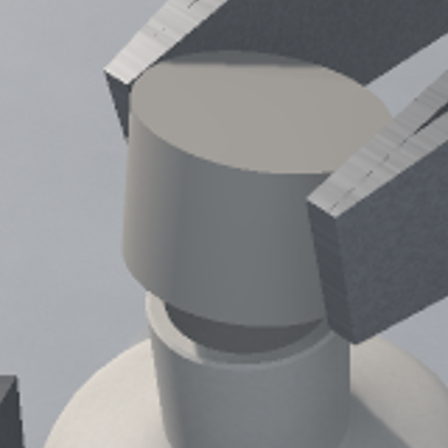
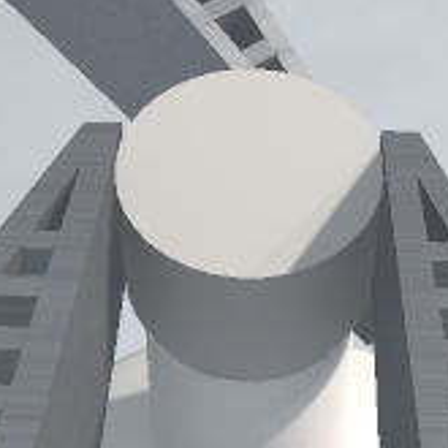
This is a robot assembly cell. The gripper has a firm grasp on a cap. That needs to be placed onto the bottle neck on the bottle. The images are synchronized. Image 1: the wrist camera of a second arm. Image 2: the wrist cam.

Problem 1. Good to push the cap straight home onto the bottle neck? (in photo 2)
No. Tilt the cap's upper end 13.2° further from the camera, pivoting on its bottom. Then guide it straight on.
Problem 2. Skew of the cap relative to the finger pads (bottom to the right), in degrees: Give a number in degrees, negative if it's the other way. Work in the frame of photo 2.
0.0
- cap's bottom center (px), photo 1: (244, 257)
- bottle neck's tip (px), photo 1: (248, 293)
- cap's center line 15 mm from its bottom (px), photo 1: (262, 123)
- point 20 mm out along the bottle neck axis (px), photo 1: (237, 136)
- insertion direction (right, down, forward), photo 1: [0.01, 0.65, 0.76]
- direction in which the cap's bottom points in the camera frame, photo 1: [-0.14, 0.76, 0.63]
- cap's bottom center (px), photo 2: (248, 270)
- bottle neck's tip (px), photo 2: (249, 309)
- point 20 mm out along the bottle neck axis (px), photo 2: (249, 155)
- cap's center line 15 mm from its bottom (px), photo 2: (249, 178)
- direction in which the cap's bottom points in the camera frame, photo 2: [-0.01, 0.61, 0.79]
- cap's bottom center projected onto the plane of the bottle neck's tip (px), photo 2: (248, 308)
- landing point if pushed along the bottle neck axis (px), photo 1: (247, 294)
